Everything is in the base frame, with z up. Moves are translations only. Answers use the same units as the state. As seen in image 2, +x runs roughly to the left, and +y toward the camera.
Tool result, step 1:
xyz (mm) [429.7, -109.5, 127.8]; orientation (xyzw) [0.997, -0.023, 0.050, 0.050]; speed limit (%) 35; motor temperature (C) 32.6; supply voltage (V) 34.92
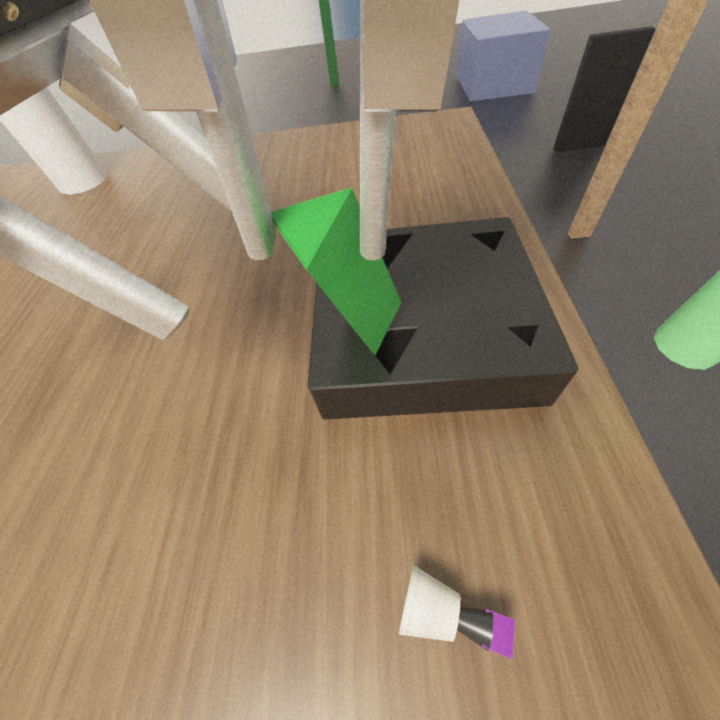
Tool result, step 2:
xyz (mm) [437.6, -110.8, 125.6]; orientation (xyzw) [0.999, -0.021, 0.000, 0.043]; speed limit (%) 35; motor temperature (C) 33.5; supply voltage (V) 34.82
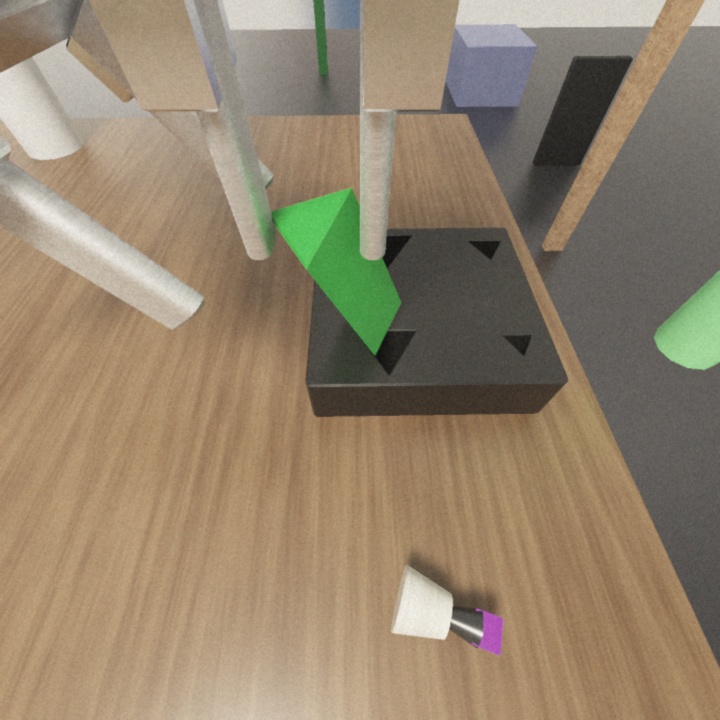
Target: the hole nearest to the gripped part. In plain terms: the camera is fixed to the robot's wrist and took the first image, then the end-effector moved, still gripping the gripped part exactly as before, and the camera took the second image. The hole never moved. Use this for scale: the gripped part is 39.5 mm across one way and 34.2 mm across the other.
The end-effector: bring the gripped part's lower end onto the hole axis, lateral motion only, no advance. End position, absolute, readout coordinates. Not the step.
[429.5, -97.9, 125.6]

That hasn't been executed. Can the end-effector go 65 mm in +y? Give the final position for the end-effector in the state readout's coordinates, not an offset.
[437.6, -45.8, 125.6]

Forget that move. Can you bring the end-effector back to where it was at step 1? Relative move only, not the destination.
[-7.9, 1.3, 2.2]

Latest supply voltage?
34.82 V
